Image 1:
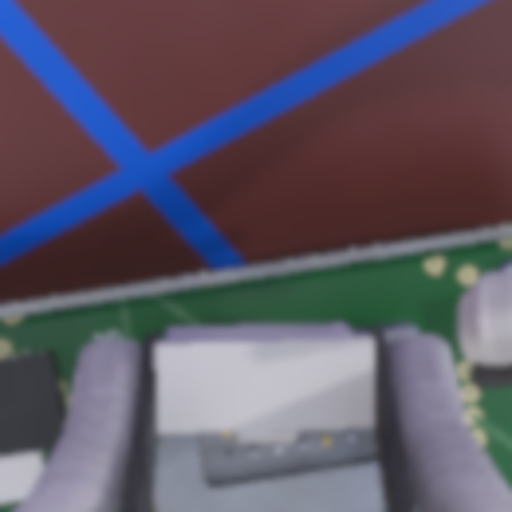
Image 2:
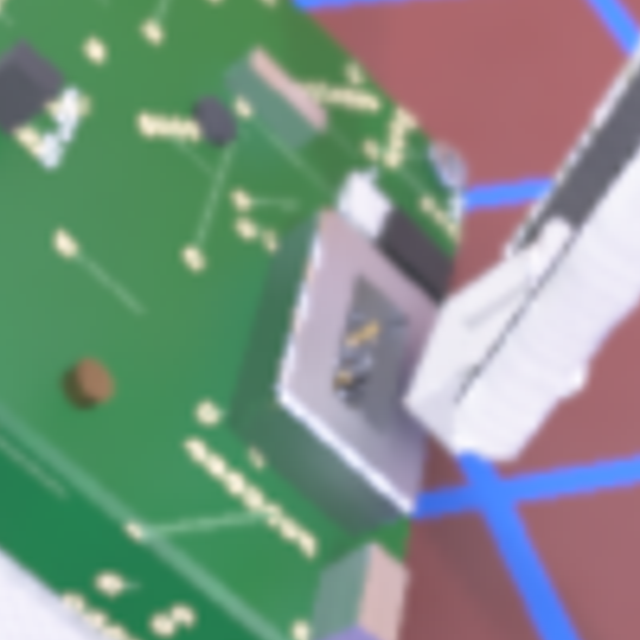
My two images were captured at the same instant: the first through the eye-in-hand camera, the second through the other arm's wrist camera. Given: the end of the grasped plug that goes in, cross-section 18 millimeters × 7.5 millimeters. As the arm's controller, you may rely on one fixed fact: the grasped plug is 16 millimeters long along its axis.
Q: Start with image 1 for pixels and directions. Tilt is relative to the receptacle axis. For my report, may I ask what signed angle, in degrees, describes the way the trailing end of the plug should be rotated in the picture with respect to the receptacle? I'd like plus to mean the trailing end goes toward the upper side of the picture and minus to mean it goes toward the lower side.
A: +4°
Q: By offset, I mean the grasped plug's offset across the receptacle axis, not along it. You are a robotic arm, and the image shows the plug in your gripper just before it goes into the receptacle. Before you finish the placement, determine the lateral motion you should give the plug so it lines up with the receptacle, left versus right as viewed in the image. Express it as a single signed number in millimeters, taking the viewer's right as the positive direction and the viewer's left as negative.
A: +3 mm
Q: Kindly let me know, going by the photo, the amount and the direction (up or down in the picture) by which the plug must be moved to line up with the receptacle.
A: Down, 8 mm
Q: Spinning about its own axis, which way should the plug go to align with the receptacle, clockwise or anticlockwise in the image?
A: It should go anticlockwise.
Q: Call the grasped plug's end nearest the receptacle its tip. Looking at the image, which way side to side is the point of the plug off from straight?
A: Left
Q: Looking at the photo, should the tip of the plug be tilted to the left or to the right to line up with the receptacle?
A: To the right.
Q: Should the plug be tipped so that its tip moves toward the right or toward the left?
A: Its tip should move toward the right.
